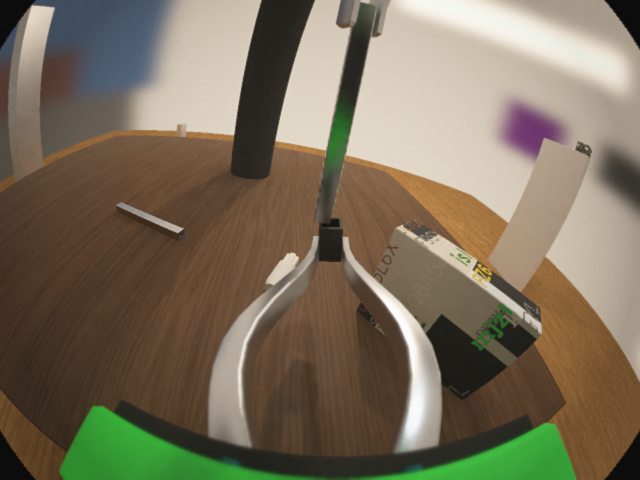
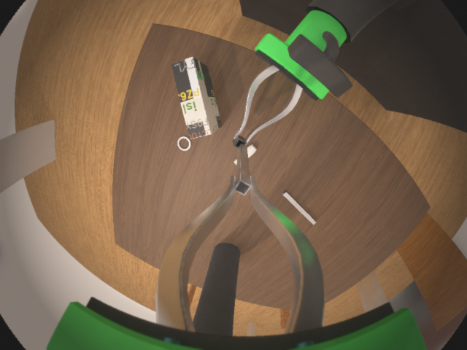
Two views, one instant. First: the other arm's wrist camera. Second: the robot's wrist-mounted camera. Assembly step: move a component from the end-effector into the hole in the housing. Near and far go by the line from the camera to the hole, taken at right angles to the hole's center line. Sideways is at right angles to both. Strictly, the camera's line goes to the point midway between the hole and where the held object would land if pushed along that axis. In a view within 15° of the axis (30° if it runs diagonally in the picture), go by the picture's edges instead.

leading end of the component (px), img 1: [322, 219]
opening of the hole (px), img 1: [331, 222]
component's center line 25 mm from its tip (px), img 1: [330, 180]
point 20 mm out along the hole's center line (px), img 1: [331, 191]
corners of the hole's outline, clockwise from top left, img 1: [322, 218], [339, 218], [339, 227], [321, 227]
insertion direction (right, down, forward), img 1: [0.00, 0.83, 0.56]
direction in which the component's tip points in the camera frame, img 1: [-0.17, 0.81, 0.56]
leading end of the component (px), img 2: [242, 147]
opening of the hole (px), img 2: [240, 144]
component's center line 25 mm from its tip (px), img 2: [242, 152]
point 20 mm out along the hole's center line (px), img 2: [242, 149]
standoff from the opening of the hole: 0.11 cm
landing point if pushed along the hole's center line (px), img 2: [242, 147]
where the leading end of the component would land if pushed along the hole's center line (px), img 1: [322, 220]

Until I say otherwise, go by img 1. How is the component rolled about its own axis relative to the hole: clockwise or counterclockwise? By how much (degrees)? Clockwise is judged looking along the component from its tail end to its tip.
Can't tell exactly from this view: probably between 11° clockwise and 17° counterclockwise. A closer look or another angle would help.

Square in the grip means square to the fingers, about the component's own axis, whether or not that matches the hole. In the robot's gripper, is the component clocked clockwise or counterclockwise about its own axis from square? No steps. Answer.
clockwise

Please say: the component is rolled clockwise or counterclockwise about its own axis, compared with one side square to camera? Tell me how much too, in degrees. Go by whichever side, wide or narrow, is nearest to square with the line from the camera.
Hard to tell from this view: somewhere between 15° clockwise and 13° counterclockwise. I'd look again from closer, or from another side.

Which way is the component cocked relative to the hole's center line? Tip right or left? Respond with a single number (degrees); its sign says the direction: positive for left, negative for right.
10

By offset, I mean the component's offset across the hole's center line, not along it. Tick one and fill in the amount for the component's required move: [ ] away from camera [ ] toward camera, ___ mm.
Toward camera, 2.5 mm

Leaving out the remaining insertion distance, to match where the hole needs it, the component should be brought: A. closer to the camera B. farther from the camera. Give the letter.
A
